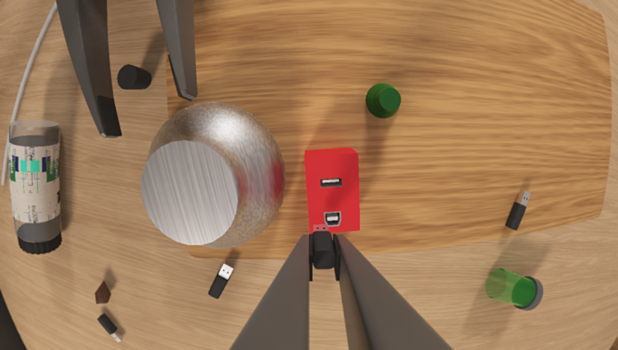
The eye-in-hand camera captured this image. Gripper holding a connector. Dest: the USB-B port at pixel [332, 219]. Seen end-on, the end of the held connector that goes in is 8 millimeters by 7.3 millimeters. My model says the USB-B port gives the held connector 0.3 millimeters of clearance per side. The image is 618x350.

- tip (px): (320, 230)
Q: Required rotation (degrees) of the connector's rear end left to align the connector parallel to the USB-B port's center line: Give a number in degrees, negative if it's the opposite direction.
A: 1
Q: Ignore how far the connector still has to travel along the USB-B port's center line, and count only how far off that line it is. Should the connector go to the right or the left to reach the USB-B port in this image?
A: The right
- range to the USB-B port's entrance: 17.3 cm
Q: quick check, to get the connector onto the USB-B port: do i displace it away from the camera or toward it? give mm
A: toward the camera, 1.7 mm
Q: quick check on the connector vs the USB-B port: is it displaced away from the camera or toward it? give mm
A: away from the camera, 1.7 mm
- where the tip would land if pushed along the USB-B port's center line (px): (319, 223)
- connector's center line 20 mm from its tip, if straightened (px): (321, 245)
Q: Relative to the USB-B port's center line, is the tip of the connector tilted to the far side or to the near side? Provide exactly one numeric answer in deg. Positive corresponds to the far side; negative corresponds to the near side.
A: -2
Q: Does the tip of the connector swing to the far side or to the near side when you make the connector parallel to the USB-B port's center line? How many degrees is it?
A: 2° to the far side
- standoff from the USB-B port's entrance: 0.0098 m
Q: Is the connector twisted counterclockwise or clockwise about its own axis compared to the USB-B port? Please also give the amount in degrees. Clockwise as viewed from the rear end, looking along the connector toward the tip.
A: 4° clockwise
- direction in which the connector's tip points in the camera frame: [-0.02, -0.23, 0.97]
